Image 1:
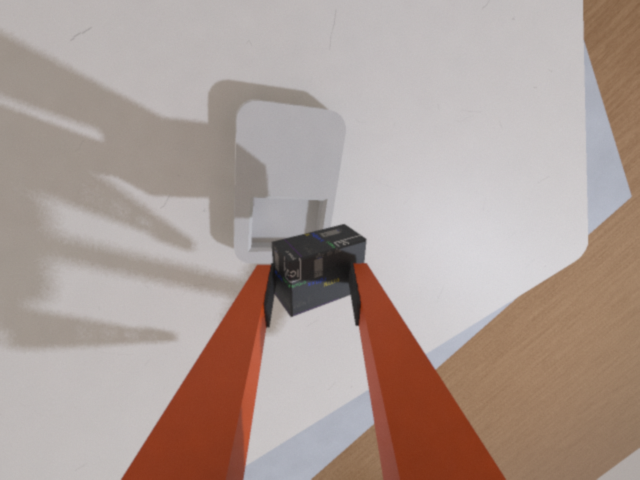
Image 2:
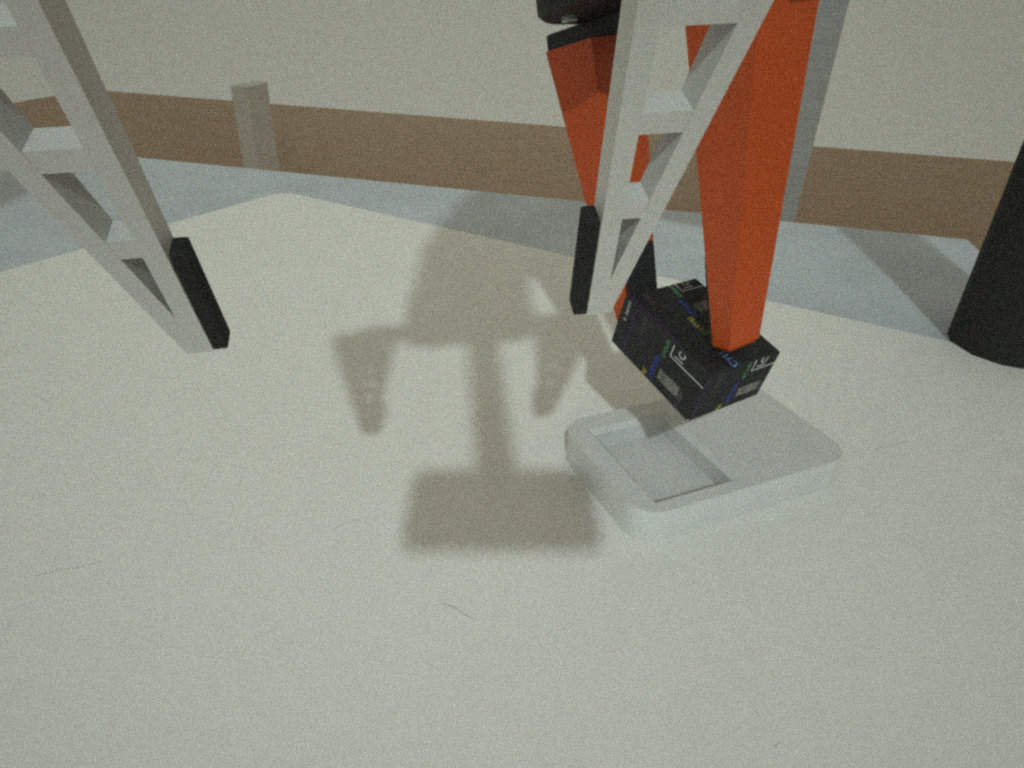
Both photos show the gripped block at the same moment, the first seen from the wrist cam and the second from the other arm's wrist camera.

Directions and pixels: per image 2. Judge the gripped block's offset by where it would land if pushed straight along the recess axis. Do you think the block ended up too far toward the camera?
Yes
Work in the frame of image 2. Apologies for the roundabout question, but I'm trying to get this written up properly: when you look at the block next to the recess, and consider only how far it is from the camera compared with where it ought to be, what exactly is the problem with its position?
It's too close to the camera
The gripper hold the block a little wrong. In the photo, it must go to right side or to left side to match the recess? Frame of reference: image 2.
Left side
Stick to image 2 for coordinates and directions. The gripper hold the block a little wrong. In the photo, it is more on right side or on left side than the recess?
Right side
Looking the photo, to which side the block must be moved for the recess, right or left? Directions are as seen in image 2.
Left
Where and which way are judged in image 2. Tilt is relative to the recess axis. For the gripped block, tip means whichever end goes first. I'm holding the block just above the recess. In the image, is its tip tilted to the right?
No
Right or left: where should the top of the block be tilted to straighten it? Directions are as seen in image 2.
left
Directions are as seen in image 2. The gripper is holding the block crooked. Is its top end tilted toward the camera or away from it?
toward
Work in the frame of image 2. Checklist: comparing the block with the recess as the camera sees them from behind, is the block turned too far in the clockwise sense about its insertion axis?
No
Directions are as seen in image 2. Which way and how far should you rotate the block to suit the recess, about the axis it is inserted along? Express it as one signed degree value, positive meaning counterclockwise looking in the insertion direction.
-7.6°
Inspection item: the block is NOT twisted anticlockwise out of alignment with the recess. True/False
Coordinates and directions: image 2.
False
